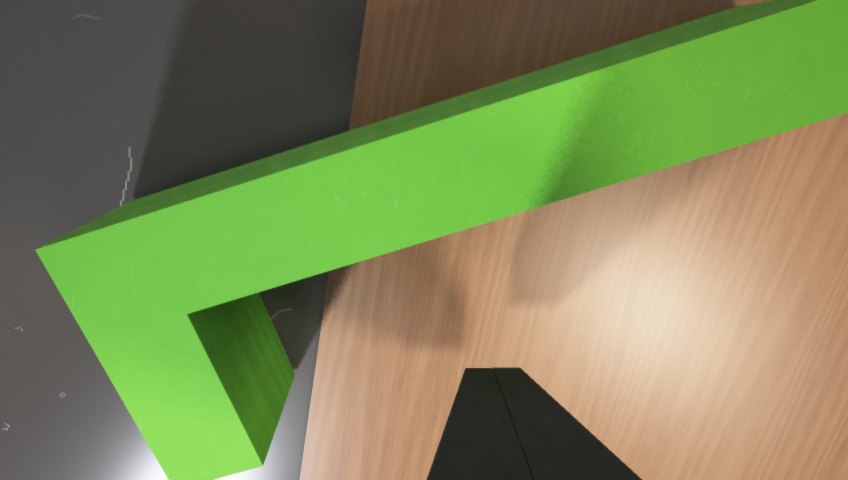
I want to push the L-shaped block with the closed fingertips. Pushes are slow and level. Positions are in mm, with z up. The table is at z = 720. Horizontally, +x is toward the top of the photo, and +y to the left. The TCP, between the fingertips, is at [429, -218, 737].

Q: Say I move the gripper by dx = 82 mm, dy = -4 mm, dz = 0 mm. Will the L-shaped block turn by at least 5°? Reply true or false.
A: true

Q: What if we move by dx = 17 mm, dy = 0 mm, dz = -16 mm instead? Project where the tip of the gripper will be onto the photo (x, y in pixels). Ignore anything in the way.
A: [483, 293]

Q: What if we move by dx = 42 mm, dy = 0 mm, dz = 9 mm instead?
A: [506, 229]
